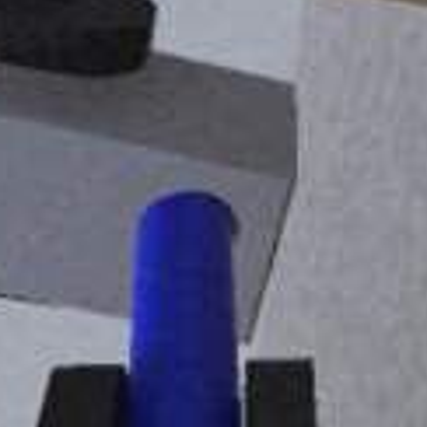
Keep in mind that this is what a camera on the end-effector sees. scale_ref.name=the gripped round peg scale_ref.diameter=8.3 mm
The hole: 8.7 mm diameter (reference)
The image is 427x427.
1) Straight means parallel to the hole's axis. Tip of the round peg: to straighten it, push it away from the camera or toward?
Toward
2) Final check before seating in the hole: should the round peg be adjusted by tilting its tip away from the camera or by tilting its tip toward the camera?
It should be adjusted by tilting its tip 2° toward the camera.
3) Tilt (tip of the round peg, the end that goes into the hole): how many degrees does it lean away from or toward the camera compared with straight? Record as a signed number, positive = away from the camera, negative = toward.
2°
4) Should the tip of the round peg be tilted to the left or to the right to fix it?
The tip should be tilted to the right.
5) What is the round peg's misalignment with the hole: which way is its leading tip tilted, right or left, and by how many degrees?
Left, 2 degrees
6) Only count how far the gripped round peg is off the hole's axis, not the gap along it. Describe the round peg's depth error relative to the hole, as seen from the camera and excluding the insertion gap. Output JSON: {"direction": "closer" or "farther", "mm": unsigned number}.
{"direction": "closer", "mm": 3.9}
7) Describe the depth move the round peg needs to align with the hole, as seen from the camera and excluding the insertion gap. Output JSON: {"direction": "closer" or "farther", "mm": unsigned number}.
{"direction": "farther", "mm": 3.9}
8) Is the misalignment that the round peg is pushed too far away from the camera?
No
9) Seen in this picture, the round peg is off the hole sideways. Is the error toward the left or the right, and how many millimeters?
Toward the left, 0.9 mm
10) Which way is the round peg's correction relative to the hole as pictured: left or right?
Right
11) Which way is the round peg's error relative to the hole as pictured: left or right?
Left
